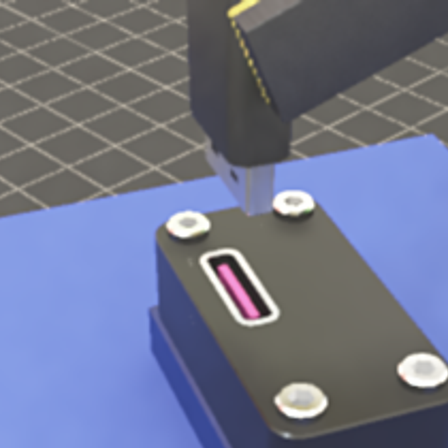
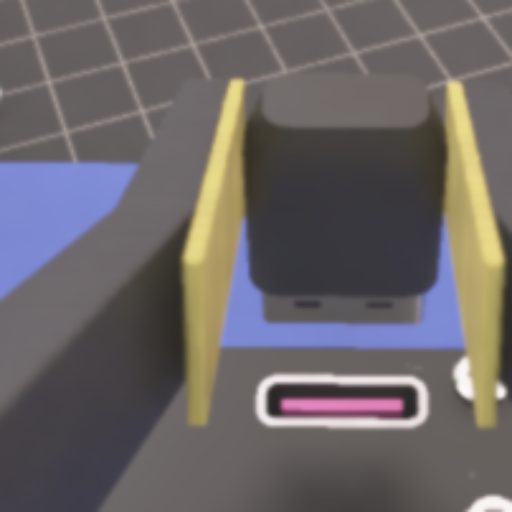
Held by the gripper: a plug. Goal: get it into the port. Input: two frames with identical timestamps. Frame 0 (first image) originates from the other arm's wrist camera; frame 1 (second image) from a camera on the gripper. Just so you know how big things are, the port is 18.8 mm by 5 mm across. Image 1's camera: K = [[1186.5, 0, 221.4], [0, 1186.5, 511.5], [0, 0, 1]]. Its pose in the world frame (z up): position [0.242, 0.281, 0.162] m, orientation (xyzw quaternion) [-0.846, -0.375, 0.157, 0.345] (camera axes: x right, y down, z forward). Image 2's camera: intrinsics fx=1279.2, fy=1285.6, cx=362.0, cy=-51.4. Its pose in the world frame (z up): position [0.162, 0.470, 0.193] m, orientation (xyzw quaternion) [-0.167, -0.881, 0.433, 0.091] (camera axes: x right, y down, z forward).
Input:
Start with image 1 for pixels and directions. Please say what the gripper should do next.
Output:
It's lined up and straight, so guide it straight in.
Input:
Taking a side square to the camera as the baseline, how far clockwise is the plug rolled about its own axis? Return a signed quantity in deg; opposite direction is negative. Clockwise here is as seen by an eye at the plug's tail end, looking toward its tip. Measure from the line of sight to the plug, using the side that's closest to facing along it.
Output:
-21
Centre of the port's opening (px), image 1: (238, 286)
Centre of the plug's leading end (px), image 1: (238, 183)
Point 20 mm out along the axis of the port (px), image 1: (238, 170)
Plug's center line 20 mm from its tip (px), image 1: (239, 49)
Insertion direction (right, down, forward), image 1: [0.01, 0.70, 0.71]
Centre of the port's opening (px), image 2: (342, 401)
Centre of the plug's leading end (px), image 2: (343, 309)
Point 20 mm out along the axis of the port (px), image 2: (343, 296)
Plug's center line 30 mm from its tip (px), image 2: (345, 118)
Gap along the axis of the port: 18 mm
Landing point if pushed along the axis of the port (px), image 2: (342, 401)
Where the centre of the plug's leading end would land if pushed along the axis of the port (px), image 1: (238, 286)
